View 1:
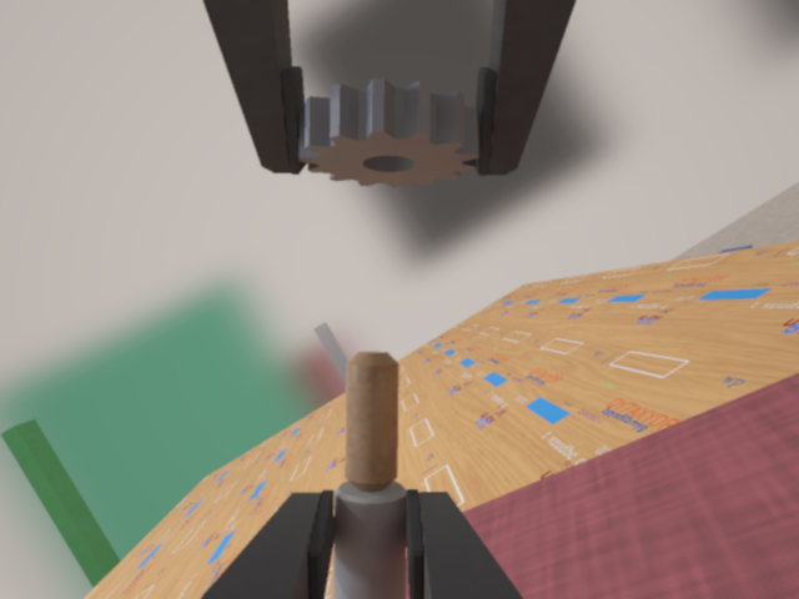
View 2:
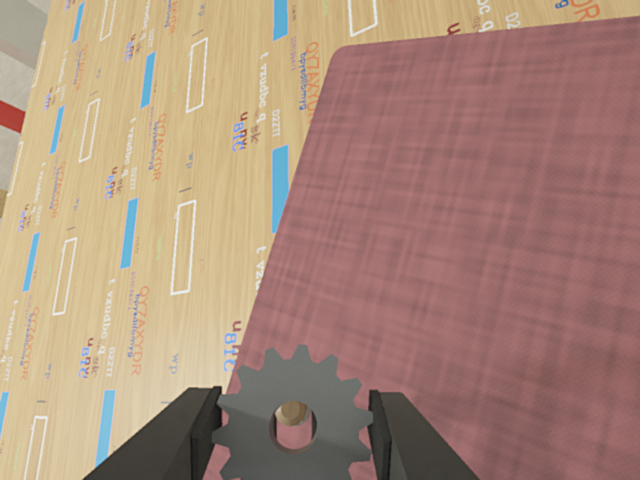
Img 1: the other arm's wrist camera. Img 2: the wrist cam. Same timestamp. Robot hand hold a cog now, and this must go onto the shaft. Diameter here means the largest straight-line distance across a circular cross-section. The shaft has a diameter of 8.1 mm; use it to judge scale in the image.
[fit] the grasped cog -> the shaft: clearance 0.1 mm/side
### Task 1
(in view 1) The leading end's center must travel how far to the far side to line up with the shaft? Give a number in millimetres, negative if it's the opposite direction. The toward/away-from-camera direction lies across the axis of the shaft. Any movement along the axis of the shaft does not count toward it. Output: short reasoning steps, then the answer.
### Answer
Leading end at (389, 164), shaft at (372, 352)
Gap along the axis ≈ 29.2 mm
Pushed straight on, it lands at (386, 352)
Its miss has a component of 0.5 px to the near side
Scale that way ≈ 0.36 px/mm
Offset = 0.5 / 0.36 = 1.4 mm
Final answer: 1.4
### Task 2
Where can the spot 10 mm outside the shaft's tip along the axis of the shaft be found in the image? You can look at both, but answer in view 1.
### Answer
(373, 288)
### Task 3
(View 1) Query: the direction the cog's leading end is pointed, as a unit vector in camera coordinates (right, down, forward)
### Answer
[-0.01, 1.00, -0.05]
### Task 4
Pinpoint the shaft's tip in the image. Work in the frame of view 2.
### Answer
(290, 409)
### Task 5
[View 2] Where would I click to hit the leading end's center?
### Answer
(294, 424)
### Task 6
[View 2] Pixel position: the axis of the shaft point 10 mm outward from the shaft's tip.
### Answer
(288, 411)
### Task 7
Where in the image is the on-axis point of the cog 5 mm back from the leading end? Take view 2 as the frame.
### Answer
(293, 426)
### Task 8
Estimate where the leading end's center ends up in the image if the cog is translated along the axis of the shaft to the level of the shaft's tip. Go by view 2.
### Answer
(298, 415)
